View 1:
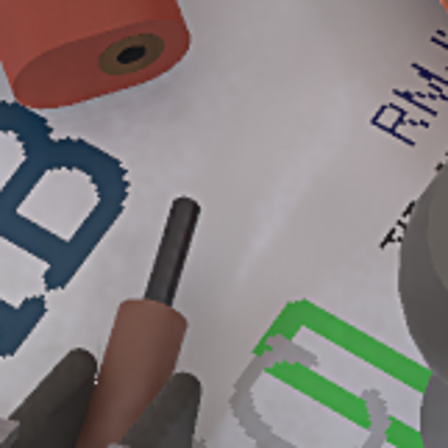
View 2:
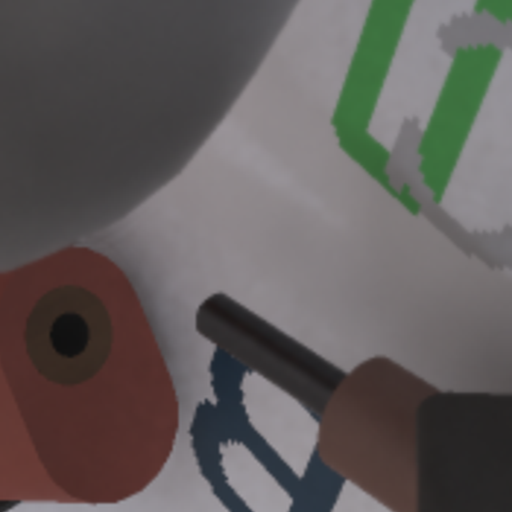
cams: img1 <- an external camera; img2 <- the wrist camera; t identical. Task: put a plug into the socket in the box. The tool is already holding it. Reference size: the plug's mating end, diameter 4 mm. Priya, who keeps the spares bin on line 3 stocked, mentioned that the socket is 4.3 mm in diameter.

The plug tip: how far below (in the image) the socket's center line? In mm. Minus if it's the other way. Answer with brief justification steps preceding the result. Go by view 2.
Tip at (208, 310), socket at (69, 334)
Gap along the axis ≈ 23.8 mm
Pushed straight in, it lands at (78, 329)
Its miss has a component of 3.8 px up in the image
Scale that way ≈ 10.3 px/mm
Offset = 3.8 / 10.3 = 0.4 mm
=> -0.4
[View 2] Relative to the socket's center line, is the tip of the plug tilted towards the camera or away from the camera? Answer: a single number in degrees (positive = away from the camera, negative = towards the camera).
-12
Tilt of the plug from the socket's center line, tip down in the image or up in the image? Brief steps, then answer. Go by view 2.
Tip at (208, 310)
20 mm back along its center line: (377, 424)
If it were straight, that would be at (348, 290)
The difference has a component of 139.3 px down in the image
At about 13.29 px/mm, that's 139.3 / 13.29 = 10.5 mm
Its rear end leans asin(10.5 / 20) = 32° that way, so its tip points up in the image
=> Up
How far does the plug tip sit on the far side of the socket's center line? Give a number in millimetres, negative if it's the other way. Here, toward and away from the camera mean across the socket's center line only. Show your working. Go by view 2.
View 2: tip at (208, 310), socket at (69, 334)
View 1: tip at (187, 202), socket at (131, 54)
Let g be the gap along the axis, d the offset away from view 2's camera, and s the offset downward in view 2
s ≈ -0.4 mm
In view 2 it looks 12.0 mm out along the axis: 0.46 g + 0.89 d = 12.0
In view 1 it looks 21.2 mm out along the axis: 0.87 g + 0.44 d - 0.23 s = 21.2
Solving: g = 23.6 mm, d = 1.3 mm
=> 1.3
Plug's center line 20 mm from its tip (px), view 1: (149, 329)
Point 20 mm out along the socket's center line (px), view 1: (178, 174)
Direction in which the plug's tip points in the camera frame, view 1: [0.23, -0.88, 0.43]
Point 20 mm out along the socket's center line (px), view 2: (175, 319)
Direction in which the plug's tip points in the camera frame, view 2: [-0.71, -0.29, 0.64]
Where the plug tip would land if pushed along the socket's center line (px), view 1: (131, 58)
